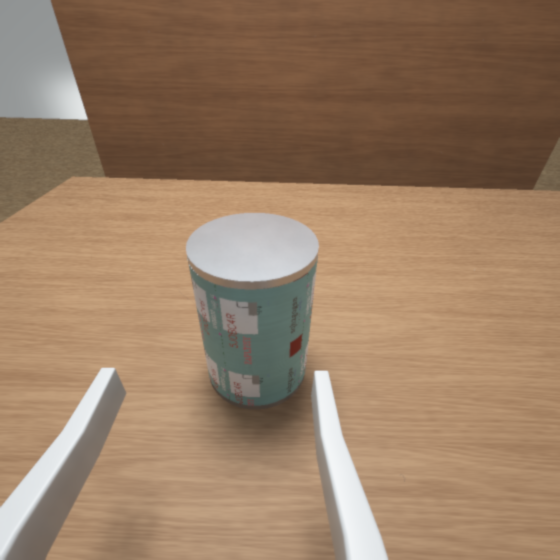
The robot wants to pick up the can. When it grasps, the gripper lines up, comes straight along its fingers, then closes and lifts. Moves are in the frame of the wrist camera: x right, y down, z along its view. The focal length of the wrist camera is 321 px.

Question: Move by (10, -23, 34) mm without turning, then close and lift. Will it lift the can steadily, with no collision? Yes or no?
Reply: No

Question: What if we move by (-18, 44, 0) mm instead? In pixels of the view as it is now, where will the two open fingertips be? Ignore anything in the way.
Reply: (79, 481) and (271, 483)

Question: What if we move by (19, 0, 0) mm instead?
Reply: (164, 381) and (355, 384)

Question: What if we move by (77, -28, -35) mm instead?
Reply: (299, 330) and (550, 334)

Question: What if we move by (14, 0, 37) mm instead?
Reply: (178, 360) and (330, 362)
